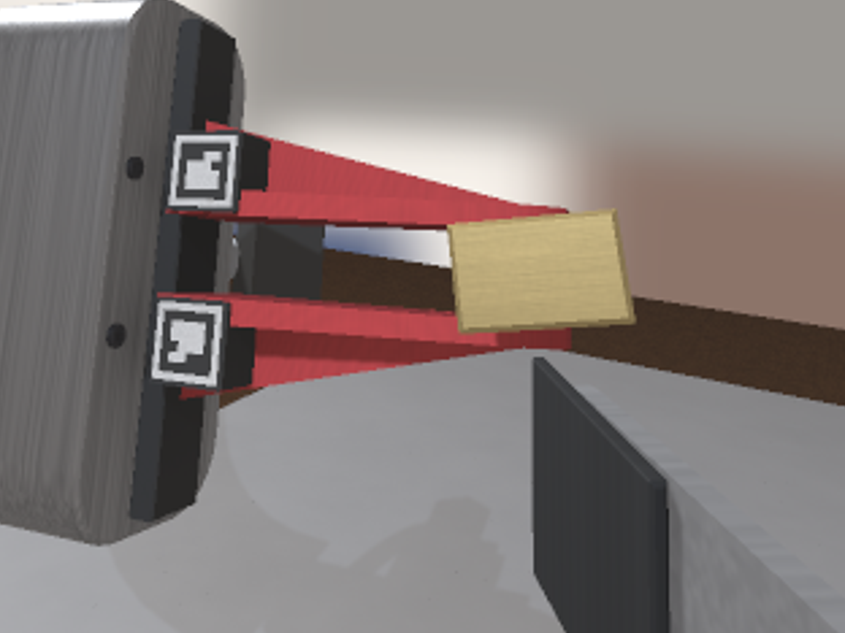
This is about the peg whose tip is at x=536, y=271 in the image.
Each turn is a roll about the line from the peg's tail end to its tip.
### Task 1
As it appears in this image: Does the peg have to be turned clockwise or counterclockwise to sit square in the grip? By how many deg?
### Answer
clockwise, 8 degrees
